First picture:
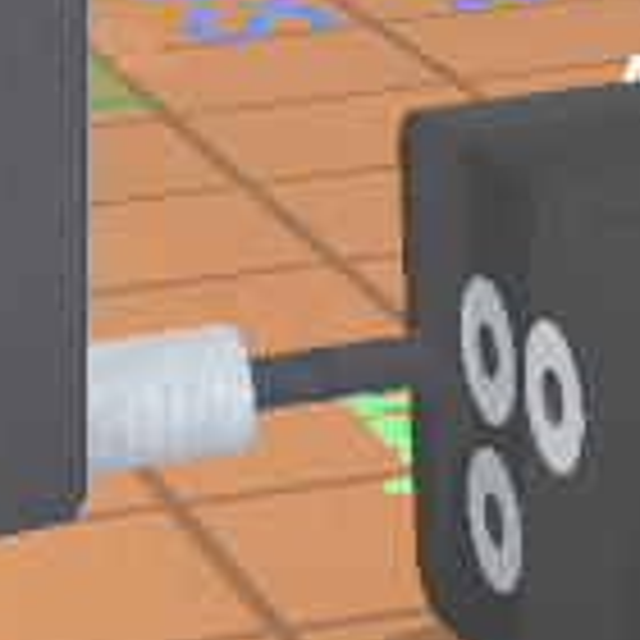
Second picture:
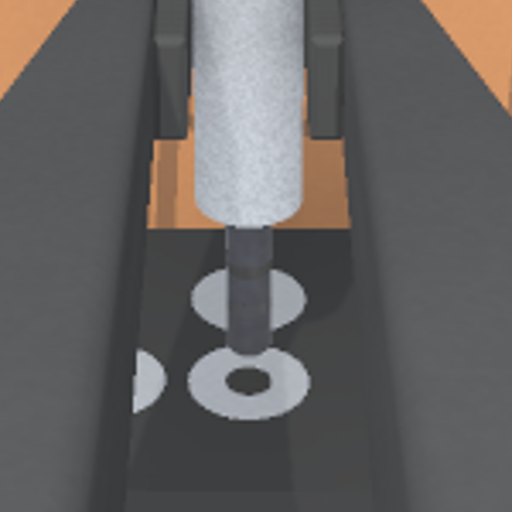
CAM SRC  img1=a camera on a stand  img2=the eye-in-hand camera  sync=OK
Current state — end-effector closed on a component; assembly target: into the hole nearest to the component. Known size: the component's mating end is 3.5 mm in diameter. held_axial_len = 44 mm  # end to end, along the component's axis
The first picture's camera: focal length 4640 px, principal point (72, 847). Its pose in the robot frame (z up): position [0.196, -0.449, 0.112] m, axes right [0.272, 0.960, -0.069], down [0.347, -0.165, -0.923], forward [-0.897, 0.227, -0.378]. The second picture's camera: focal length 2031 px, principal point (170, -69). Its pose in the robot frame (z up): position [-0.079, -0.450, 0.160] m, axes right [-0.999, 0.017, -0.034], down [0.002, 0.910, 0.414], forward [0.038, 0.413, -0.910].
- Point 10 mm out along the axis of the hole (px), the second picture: (248, 277)
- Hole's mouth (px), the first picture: (488, 351)
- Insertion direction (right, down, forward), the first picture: [0.96, -0.17, 0.23]
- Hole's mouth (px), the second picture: (248, 381)
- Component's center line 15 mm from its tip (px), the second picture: (248, 186)
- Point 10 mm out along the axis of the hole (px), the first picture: (343, 372)
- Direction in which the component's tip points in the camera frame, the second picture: [0.02, 0.91, 0.41]
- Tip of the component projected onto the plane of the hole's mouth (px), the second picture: (248, 382)
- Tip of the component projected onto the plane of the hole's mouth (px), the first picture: (488, 349)
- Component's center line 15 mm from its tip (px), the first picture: (219, 389)
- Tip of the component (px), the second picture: (248, 348)
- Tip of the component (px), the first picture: (439, 356)
